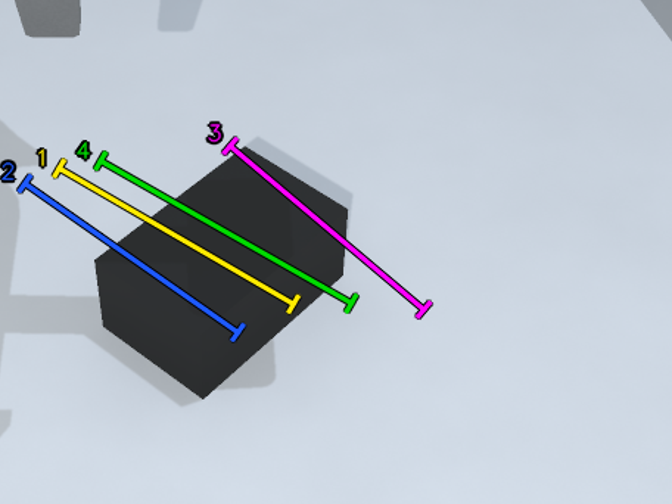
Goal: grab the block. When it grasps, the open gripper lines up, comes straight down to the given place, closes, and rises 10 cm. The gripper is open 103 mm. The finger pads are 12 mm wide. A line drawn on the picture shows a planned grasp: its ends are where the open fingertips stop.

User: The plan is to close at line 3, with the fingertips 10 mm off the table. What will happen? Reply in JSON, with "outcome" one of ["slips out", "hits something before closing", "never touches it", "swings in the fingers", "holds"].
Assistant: {"outcome": "slips out"}
